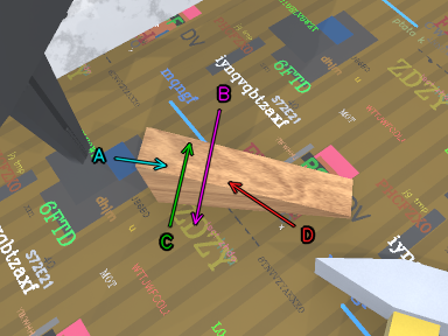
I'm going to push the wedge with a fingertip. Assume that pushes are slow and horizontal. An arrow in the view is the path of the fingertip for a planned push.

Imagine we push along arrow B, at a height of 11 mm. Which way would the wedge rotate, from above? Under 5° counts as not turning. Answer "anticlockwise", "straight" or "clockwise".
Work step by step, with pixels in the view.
The push goes from (219, 110) to (195, 223).
In the view, it goes mostly down.
The center of mass is at (225, 178).
The push's line passes left of the center of mass.
Pushing down, left of the center of mass, turns it counterclockwise.
Answer: anticlockwise
